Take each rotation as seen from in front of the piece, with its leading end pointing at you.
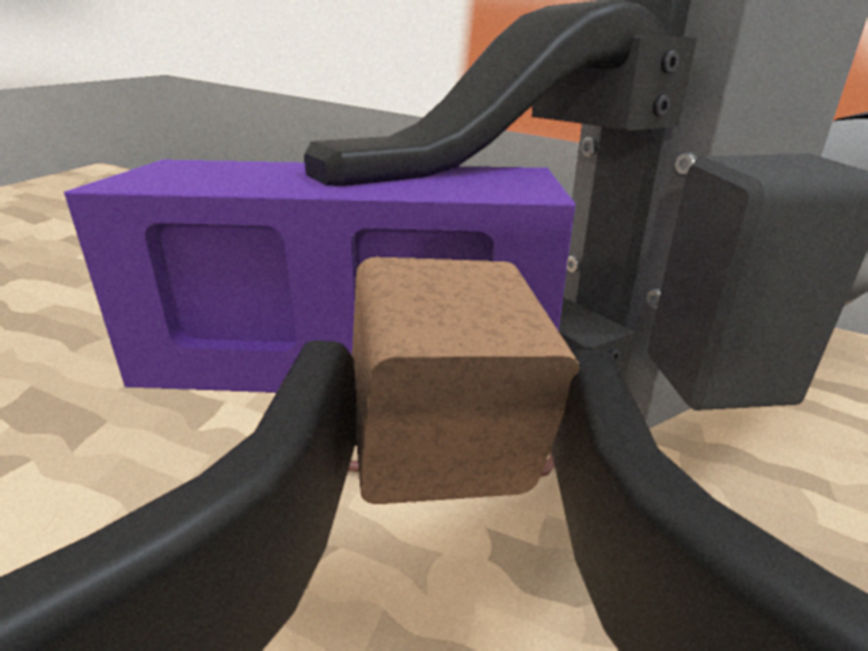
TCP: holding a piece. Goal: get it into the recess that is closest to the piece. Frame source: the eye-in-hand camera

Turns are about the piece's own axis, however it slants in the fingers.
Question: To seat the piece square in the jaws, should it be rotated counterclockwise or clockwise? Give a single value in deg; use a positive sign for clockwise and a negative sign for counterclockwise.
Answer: +8
